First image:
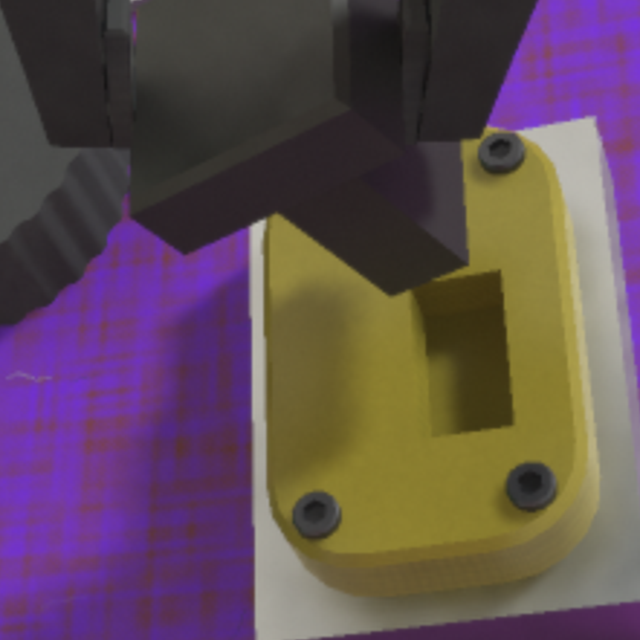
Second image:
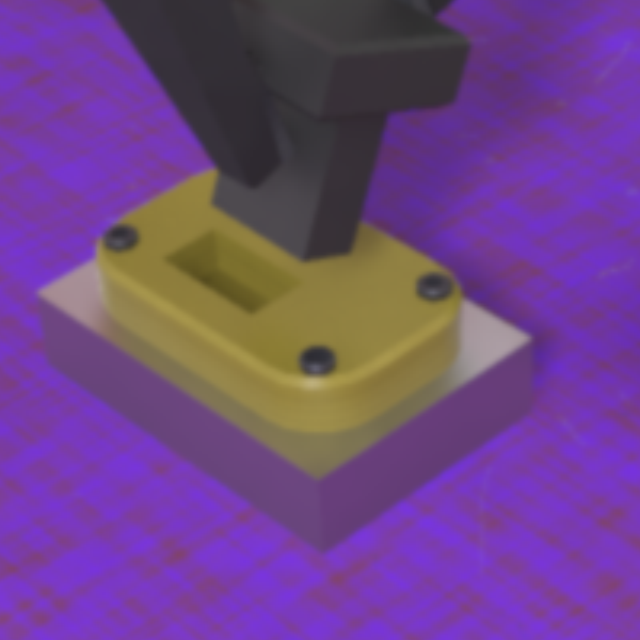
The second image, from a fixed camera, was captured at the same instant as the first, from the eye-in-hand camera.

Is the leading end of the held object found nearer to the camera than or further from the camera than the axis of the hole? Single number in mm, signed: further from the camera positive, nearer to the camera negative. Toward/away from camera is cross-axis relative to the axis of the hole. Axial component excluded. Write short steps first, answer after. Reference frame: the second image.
The second image: leading end at (280, 229), hole at (232, 270)
The first image: leading end at (425, 207), hole at (460, 353)
Let g be the gap along the axis, d the offset away from the second image's camera, and s the offset to the right in the second image
s ≈ 6.7 mm
In the second image it looks 4.7 mm out along the axis: 0.8 g + 0.6 d - 0.01 s = 4.7
In the first image it looks 14.5 mm out along the axis: 0.53 g - 0.48 d + 0.7 s = 14.5
Solving: g = 11.6 mm, d = -7.6 mm
=> -7.6

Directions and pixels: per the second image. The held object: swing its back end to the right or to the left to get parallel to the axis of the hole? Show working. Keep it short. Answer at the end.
Leading end at (280, 229)
30 mm back along its center line: (336, 9)
If it were straight, that would be at (264, 28)
The difference has a component of 73.8 px to the right
At about 8.19 px/mm, that's 73.8 / 8.19 = 9.0 mm
Its back end leans asin(9.0 / 30) = 17° that way, so its leading end points to the left
=> left

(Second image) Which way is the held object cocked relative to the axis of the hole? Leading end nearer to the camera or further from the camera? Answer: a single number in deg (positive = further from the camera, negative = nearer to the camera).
-13
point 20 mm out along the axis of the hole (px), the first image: (414, 248)
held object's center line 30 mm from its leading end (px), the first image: (234, 53)
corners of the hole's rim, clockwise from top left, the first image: (409, 285), (501, 269), (514, 425), (418, 439)
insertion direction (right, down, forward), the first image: [0.36, 0.49, 0.80]
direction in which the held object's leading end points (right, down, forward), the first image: [0.67, 0.42, 0.61]
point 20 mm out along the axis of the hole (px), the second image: (221, 146)
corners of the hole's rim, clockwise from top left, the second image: (161, 258), (214, 228), (304, 282), (251, 315)
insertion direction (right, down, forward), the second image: [0.06, 0.77, 0.63]
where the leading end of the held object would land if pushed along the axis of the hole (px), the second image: (285, 301)
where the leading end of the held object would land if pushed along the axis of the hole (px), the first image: (451, 268)
